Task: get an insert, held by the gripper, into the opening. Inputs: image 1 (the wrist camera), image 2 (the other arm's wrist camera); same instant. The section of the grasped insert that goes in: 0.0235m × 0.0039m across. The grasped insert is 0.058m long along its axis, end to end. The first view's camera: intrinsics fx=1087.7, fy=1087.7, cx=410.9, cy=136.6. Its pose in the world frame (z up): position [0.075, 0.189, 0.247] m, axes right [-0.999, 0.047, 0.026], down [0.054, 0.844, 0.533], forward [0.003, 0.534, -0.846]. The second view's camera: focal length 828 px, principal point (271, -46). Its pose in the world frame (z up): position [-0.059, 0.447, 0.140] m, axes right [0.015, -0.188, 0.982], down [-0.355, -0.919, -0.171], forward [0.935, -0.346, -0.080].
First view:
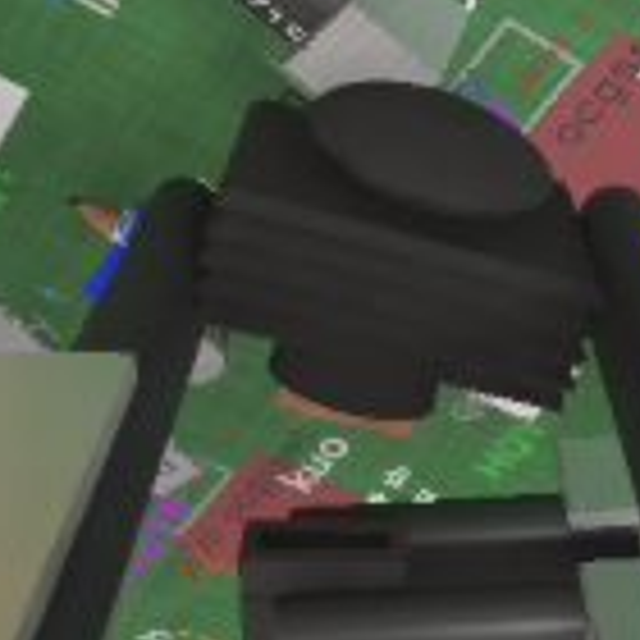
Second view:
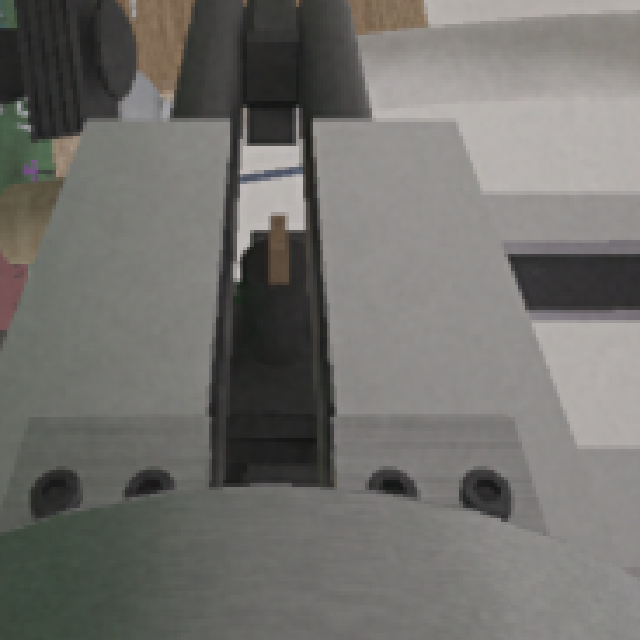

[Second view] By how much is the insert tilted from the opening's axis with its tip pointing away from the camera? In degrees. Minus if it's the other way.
16
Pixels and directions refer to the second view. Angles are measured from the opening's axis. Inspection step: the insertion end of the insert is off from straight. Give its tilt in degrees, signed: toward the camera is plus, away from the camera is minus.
-16°
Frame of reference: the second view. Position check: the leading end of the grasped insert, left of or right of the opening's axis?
Right
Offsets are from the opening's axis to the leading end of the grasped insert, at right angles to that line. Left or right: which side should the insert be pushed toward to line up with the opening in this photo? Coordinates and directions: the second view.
left
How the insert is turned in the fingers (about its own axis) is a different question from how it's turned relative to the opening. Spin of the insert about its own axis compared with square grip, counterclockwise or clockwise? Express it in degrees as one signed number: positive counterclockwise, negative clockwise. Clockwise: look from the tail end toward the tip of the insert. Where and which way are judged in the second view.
0
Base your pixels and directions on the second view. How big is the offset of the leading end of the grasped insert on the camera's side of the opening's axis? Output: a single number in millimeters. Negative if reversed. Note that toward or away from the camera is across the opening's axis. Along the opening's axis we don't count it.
3.0
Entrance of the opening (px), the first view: (325, 539)
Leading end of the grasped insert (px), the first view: (340, 415)
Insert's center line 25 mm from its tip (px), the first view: (382, 292)
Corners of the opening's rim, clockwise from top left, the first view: (260, 530), (391, 532), (391, 549), (257, 547)
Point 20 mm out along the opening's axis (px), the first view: (324, 448)
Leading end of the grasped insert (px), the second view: (278, 230)
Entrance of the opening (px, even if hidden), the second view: (271, 110)
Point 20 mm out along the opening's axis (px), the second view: (271, 191)
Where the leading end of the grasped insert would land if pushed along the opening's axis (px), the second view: (278, 116)
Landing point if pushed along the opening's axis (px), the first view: (341, 546)
